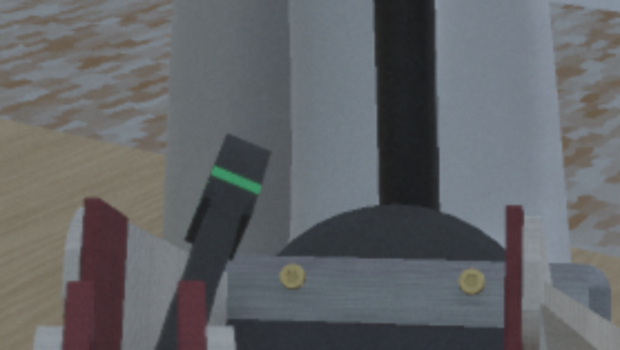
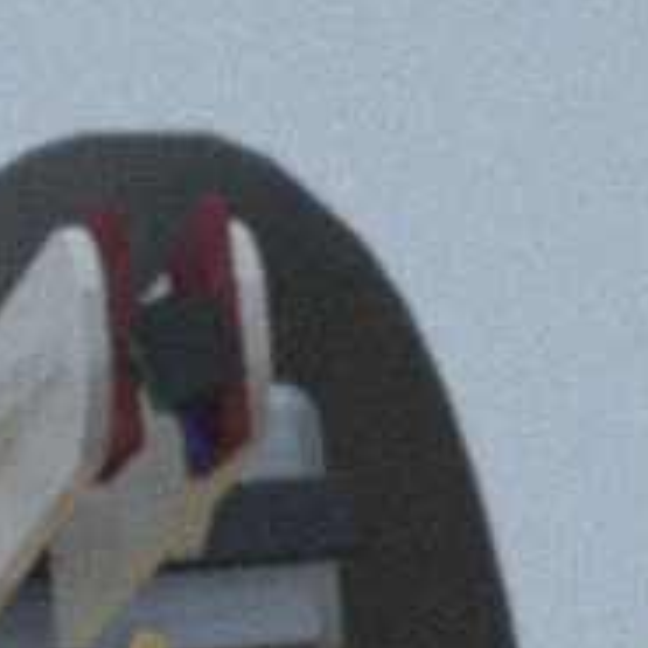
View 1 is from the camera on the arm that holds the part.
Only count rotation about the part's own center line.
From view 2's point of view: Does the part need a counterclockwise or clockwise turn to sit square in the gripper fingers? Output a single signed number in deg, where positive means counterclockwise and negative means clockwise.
-20.8
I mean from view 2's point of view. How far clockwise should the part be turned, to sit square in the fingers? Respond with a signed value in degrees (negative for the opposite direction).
20.8
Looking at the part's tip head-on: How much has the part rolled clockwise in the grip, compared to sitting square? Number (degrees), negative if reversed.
-20.8
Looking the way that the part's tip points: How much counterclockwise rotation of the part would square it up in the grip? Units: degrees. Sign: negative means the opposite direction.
20.8
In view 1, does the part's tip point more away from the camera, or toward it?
away
